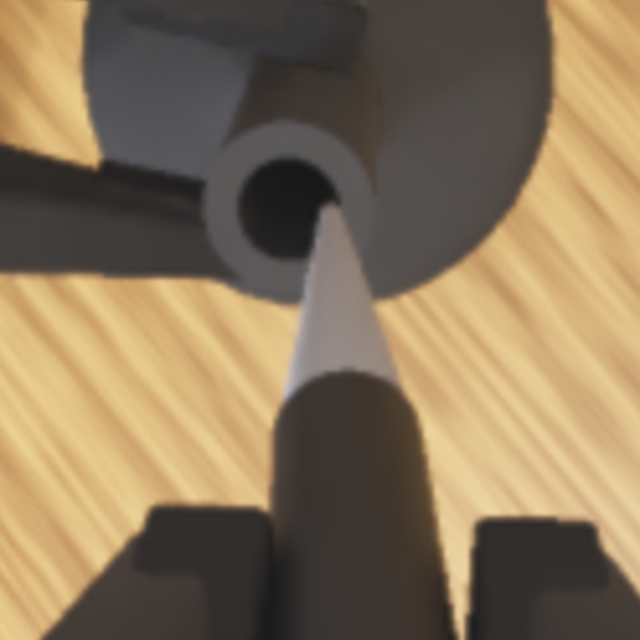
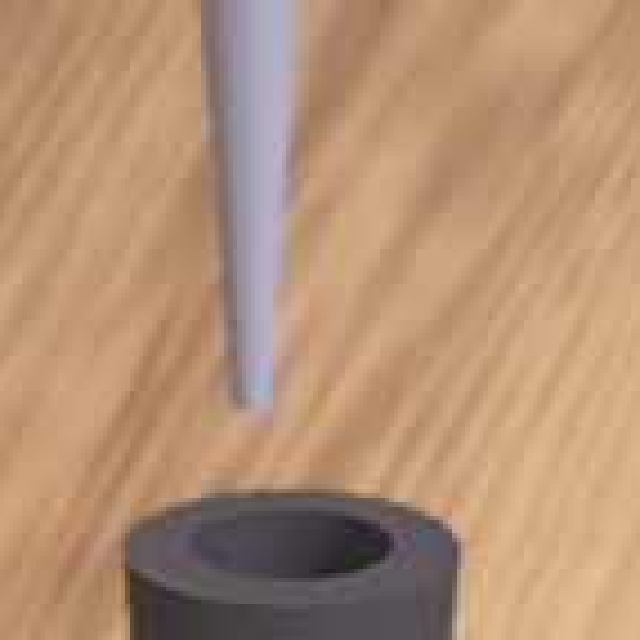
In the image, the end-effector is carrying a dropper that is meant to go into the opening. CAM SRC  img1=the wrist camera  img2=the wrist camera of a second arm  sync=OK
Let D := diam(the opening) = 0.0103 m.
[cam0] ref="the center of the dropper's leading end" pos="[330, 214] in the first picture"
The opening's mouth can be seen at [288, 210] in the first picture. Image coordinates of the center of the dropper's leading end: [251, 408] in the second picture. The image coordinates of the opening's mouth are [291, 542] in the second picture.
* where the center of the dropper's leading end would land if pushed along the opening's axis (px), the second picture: [252, 515]
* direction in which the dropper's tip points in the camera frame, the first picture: [-0.04, -0.54, 0.84]
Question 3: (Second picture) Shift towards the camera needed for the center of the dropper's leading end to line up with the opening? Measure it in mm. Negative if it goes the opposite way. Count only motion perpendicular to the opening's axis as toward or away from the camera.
4.0
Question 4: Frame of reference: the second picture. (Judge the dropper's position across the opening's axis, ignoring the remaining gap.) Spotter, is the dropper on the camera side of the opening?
No
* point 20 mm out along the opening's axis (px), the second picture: [296, 42]
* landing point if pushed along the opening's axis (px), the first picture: [333, 199]
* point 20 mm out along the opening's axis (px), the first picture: [274, 274]
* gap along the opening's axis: 5.2 mm
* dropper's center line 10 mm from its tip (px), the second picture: [249, 168]
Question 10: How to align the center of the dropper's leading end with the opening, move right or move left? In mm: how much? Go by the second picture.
2.0 mm right
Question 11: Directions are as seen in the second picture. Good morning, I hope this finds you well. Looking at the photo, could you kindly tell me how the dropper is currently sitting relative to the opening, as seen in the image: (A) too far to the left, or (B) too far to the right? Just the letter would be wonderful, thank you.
A
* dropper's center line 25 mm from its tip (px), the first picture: [337, 305]
